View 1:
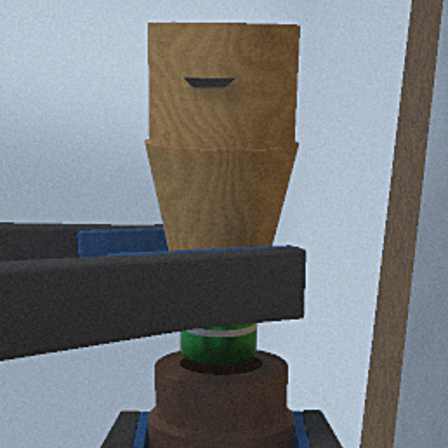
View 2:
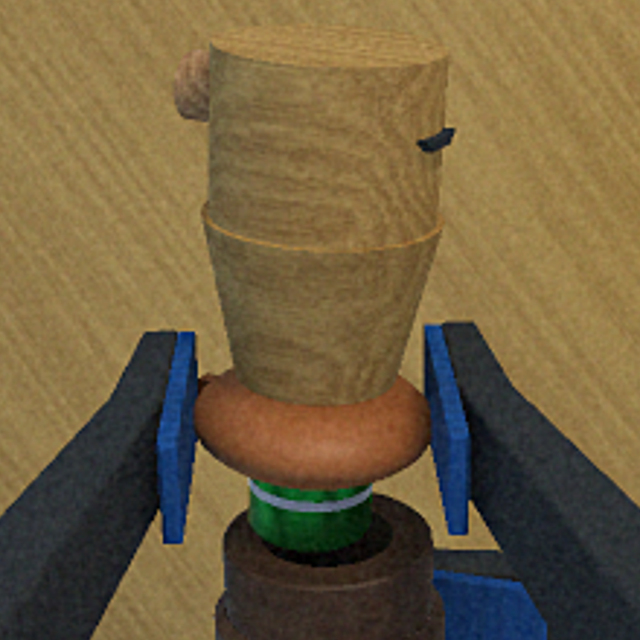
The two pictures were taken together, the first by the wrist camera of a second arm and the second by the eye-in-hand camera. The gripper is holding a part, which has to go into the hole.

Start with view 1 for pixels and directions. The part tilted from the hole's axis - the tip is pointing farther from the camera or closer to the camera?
farther
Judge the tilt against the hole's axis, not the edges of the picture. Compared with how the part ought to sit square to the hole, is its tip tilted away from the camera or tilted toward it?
Away from the camera
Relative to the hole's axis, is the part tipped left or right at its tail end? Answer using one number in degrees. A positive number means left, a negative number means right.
-1
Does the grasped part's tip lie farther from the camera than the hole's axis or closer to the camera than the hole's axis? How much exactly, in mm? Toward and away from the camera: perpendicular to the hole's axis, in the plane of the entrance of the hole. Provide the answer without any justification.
farther, 2.1 mm
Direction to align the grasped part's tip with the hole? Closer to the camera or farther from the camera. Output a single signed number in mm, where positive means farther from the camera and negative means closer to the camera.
-2.1
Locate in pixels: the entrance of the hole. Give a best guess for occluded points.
(221, 363)
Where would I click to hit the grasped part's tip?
(217, 352)
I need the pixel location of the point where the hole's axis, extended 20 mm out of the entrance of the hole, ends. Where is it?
(221, 259)
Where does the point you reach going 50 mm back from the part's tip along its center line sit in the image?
(223, 79)
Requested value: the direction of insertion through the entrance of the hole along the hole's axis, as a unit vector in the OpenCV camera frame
[0.00, 0.94, 0.33]
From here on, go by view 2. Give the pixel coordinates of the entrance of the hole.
(327, 534)
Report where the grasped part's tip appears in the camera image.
(309, 522)
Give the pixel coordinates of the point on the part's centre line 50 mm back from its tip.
(326, 123)
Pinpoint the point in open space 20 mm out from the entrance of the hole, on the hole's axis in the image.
(323, 385)
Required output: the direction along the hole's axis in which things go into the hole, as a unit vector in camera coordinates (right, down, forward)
[0.03, 0.93, 0.37]
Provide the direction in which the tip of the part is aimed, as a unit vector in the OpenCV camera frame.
[-0.04, 0.93, 0.37]
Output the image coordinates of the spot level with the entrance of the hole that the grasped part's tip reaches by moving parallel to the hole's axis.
(309, 534)
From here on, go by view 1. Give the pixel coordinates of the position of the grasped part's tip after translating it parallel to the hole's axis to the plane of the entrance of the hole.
(217, 360)
